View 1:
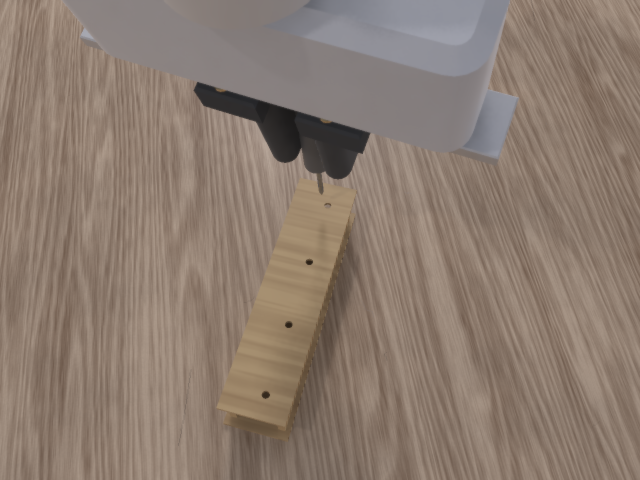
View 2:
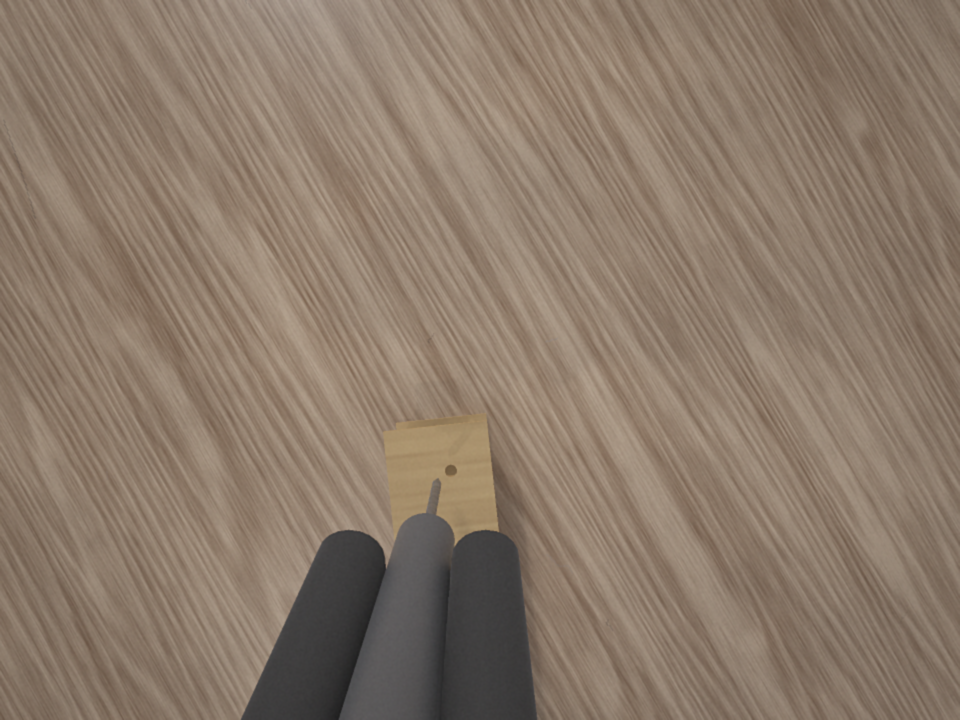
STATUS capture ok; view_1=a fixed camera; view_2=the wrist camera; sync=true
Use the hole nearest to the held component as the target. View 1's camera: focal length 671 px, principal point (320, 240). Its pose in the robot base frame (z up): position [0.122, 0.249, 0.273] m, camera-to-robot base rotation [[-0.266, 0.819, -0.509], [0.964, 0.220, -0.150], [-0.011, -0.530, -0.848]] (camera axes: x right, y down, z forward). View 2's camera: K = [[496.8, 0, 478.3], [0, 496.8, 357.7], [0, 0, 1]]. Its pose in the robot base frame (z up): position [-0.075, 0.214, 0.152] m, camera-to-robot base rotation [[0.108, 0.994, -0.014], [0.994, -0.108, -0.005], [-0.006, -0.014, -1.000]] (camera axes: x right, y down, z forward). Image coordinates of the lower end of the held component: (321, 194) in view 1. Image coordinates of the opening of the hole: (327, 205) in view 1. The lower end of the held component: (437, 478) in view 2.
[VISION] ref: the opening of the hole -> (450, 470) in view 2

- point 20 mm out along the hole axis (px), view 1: (327, 179)
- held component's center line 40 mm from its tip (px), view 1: (315, 148)
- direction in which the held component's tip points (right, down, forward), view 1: [0.06, 0.39, 0.92]
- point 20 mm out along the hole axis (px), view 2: (445, 489)
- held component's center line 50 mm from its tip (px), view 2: (411, 611)
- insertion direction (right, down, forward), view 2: [0.01, 0.01, 1.00]
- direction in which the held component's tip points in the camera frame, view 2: [0.00, -0.15, 0.99]
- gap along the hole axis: 7.6 mm
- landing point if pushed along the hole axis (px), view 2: (440, 471)
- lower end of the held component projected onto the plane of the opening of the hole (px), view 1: (321, 204)
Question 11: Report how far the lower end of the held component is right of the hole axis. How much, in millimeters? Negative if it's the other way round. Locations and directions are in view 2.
-2.8
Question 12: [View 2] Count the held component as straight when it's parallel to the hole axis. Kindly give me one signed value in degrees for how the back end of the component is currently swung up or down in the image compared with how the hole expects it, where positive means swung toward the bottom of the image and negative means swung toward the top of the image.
+10°
